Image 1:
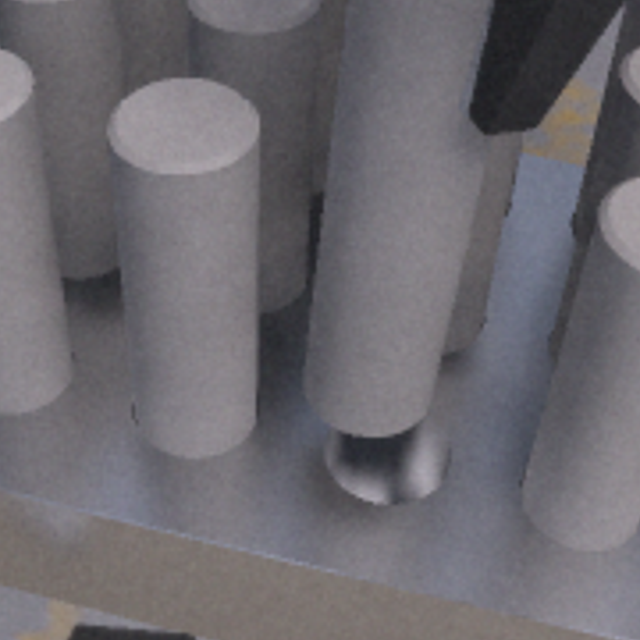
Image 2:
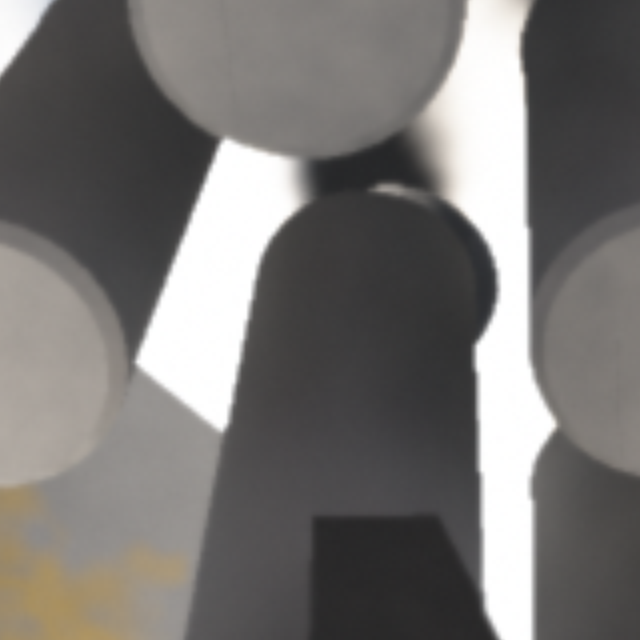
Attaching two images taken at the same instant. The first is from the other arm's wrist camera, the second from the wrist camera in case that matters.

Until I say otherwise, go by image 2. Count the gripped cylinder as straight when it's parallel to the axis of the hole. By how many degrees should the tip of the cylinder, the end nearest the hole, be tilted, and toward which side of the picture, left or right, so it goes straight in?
2° to the right
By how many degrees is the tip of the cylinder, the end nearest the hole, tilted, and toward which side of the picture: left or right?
2° to the left
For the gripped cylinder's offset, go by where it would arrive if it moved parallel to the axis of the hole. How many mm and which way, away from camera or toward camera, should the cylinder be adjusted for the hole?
4.8 mm away from the camera.
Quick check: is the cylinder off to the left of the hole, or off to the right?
It's off to the left.
